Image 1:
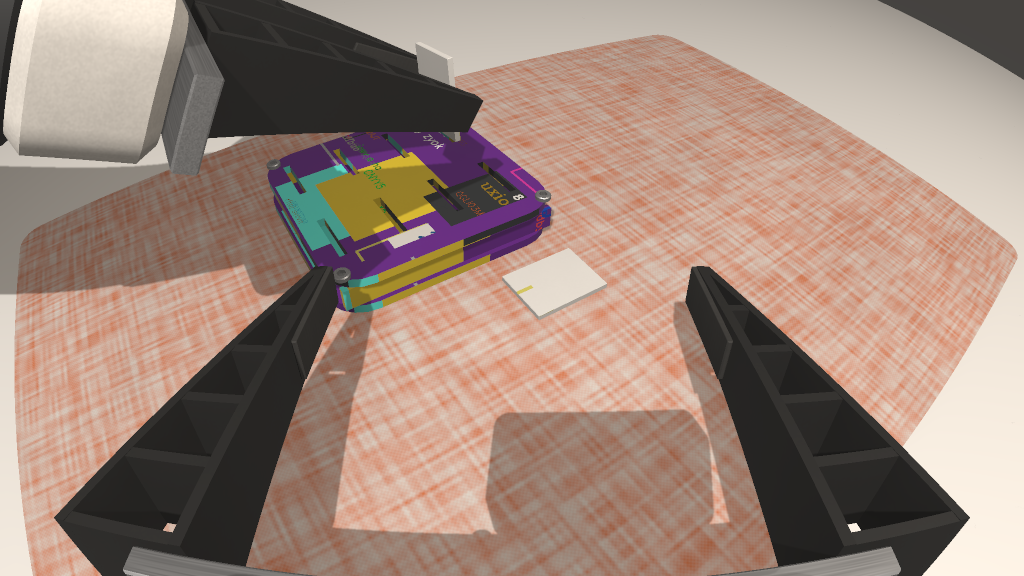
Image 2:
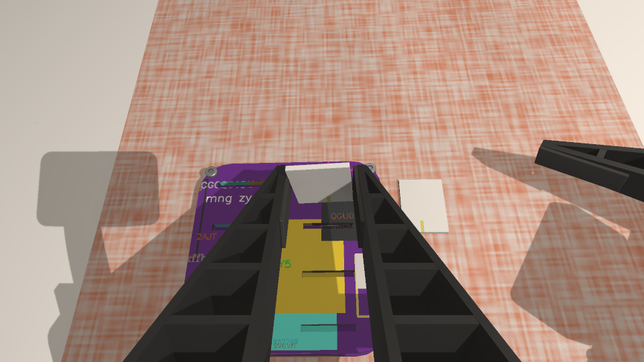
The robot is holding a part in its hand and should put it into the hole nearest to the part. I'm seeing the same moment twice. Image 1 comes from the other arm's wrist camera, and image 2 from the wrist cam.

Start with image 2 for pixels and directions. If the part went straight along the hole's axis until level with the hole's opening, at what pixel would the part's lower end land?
[327, 225]
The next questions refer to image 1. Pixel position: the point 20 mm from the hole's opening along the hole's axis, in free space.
[442, 151]
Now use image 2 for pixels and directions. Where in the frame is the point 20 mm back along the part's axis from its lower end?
[320, 180]
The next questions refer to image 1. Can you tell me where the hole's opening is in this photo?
[444, 194]
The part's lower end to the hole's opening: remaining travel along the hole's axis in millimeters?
29.5 mm
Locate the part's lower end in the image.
[442, 129]
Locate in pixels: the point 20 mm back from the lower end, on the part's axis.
[436, 80]
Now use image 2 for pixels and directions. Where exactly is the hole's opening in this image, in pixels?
[327, 225]
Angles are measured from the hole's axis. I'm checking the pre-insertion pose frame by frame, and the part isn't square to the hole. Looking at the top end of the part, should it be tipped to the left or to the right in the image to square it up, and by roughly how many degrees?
To the right, about 4°
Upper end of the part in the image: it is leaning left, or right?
left
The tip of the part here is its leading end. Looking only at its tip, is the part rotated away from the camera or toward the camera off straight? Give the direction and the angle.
Away from the camera, 2°
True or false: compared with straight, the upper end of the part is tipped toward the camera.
True
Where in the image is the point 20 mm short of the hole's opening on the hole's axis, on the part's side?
[326, 209]
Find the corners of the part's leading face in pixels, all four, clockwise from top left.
[299, 199], [353, 196], [353, 201], [298, 203]
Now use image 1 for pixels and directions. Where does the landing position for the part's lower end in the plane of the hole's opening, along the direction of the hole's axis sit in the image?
[444, 194]
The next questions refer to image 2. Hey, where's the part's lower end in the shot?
[325, 200]
